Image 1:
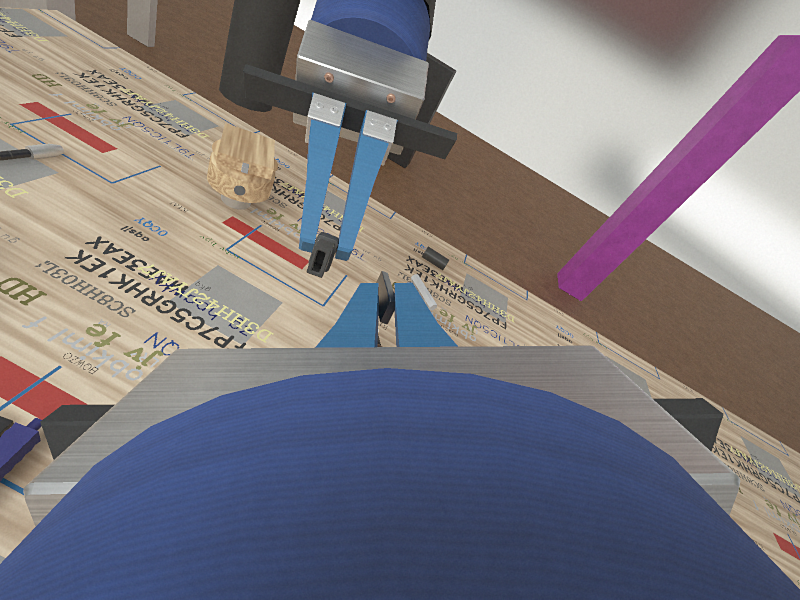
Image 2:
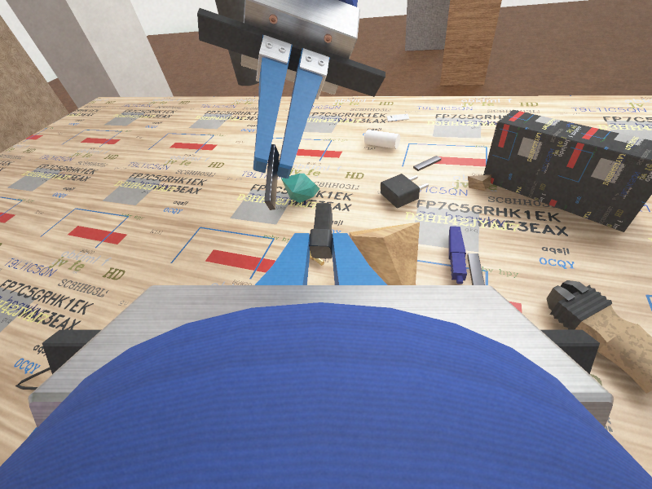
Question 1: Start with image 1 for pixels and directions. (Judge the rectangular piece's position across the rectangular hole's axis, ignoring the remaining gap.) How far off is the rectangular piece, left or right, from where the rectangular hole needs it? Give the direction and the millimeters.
28.6 mm right

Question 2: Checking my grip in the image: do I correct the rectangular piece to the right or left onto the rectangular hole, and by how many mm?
Left, 28.6 mm

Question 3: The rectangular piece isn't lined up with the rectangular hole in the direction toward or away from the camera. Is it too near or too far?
Too far

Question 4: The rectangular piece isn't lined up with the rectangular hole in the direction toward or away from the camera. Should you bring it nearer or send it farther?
Nearer

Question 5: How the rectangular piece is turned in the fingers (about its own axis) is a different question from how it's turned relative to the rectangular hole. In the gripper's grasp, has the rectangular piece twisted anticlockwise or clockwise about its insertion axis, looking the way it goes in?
Clockwise

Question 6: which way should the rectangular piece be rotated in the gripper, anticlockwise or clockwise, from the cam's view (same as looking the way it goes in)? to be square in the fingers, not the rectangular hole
anticlockwise

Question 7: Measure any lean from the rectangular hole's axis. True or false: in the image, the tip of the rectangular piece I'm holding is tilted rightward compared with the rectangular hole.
False

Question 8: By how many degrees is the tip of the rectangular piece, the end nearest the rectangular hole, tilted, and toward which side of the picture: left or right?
4° to the left

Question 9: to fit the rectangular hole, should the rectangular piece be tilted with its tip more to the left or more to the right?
right
